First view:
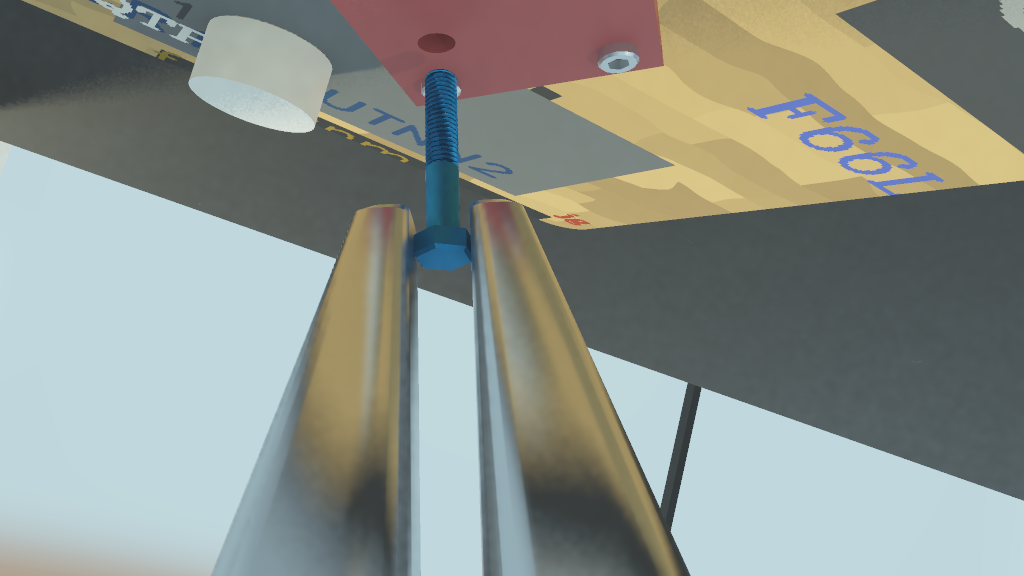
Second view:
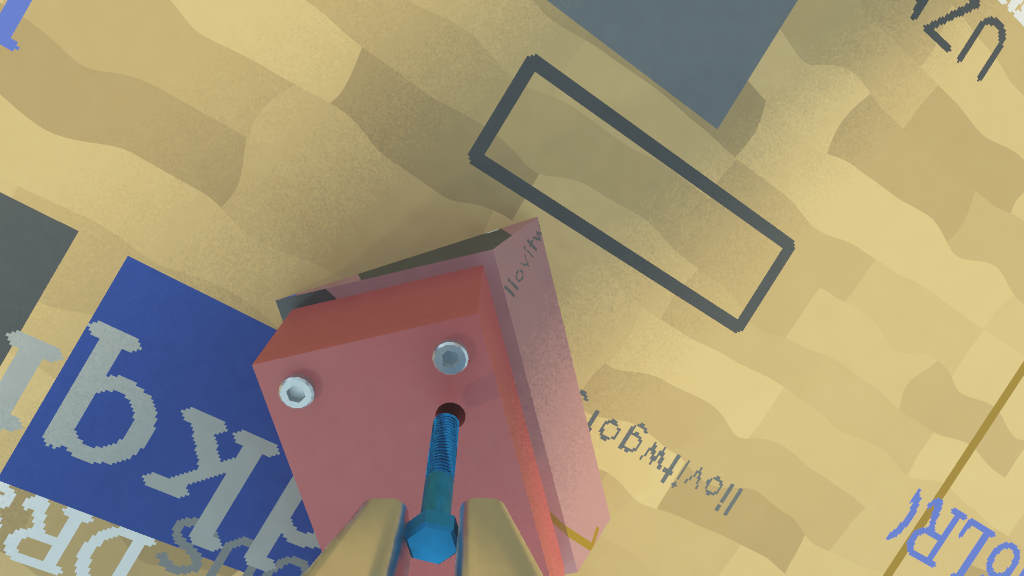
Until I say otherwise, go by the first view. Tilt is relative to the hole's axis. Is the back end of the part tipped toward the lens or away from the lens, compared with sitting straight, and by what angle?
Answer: Toward the lens, 9°
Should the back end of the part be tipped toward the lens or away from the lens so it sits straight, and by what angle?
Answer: Away from the lens, 9°
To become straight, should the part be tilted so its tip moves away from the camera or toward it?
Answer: It should be tilted so its tip moves toward the camera.
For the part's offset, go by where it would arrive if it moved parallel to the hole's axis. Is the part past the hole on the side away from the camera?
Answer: Yes
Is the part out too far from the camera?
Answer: Yes
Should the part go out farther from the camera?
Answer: No
